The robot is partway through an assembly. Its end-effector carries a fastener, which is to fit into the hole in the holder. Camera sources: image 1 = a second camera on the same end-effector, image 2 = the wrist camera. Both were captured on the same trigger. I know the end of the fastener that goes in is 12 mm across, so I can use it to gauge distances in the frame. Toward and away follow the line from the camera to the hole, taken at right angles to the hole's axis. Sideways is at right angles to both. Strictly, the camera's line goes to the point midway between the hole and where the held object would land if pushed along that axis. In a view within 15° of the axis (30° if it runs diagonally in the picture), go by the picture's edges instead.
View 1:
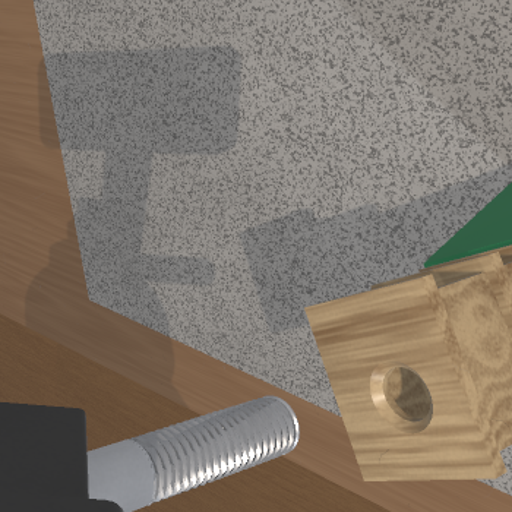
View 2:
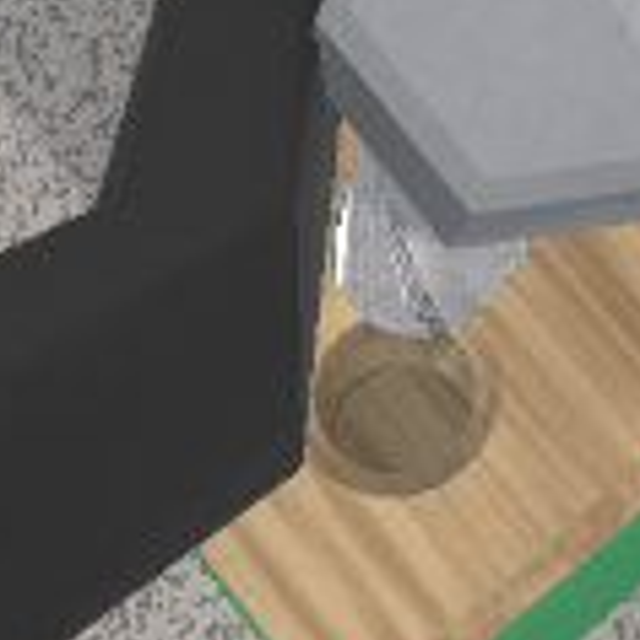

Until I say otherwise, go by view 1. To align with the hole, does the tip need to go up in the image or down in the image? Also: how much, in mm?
4.8 mm down
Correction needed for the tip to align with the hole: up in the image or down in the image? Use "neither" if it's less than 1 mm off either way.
Down
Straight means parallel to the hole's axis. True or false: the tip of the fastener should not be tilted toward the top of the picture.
False
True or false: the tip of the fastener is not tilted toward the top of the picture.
True
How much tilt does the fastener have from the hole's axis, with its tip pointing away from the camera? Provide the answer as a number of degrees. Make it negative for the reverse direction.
6
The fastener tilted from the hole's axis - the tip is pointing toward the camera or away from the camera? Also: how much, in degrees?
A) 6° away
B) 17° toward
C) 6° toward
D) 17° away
A
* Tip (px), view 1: x=277, y=423
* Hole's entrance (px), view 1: x=400, y=396
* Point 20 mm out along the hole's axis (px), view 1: x=340, y=423
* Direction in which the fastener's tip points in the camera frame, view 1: [0.80, -0.05, 0.59]
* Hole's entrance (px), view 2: x=393, y=387
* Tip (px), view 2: x=417, y=249
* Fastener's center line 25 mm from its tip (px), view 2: x=452, y=184
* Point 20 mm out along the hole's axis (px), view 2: x=383, y=346
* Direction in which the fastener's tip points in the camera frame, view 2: [-0.16, 0.32, 0.93]
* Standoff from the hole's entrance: 35.5 mm
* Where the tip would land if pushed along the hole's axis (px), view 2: x=430, y=335
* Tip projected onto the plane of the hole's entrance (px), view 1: x=388, y=377
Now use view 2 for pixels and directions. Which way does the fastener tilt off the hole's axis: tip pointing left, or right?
Left
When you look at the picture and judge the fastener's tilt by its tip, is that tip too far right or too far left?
The tip is too far left.
